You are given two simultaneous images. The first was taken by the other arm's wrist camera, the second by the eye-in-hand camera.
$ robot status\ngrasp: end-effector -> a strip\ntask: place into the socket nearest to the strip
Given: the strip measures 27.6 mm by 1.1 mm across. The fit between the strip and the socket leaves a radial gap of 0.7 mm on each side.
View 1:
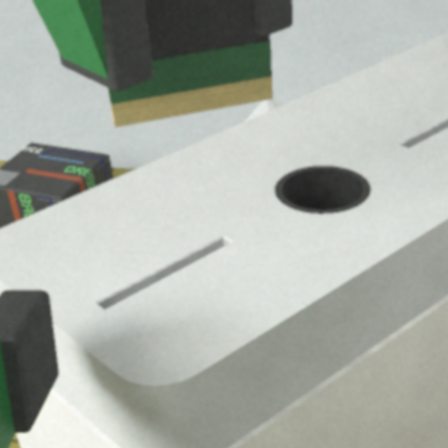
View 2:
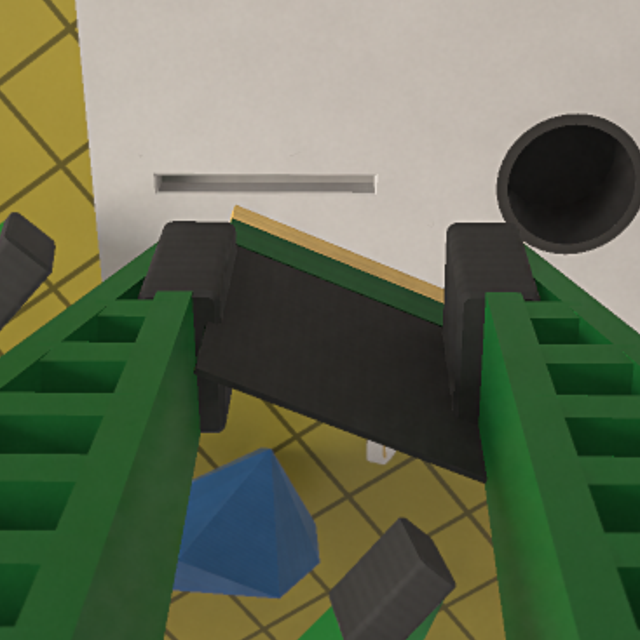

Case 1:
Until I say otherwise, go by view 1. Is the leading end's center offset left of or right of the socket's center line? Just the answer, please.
right
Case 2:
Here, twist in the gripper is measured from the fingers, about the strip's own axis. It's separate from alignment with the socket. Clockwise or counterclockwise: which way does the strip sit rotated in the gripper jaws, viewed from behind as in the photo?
Clockwise
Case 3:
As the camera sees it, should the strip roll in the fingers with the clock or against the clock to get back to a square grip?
against the clock
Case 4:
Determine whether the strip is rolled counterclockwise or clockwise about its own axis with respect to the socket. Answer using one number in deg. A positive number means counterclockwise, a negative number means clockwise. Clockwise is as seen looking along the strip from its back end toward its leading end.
-23.6
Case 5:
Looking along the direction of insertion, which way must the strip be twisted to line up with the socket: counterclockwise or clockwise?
counterclockwise
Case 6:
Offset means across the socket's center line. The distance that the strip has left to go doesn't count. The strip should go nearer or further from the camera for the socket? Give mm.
Nearer, 8 mm.
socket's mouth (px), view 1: (167, 270)
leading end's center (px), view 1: (195, 111)
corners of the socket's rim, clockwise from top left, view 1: (96, 302), (223, 236), (231, 241), (104, 308)
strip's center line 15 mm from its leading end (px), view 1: (186, 22)
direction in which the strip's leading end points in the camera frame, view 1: [0.03, 0.76, 0.65]
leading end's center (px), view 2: (347, 254)
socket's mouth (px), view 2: (265, 184)
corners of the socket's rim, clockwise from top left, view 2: (156, 175), (374, 176), (374, 193), (157, 192)
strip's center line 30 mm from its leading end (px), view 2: (344, 386)
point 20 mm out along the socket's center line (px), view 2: (254, 244)
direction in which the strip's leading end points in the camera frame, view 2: [0.01, -0.44, 0.90]
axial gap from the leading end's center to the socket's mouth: 26 mm
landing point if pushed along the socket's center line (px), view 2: (348, 173)
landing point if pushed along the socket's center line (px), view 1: (208, 243)
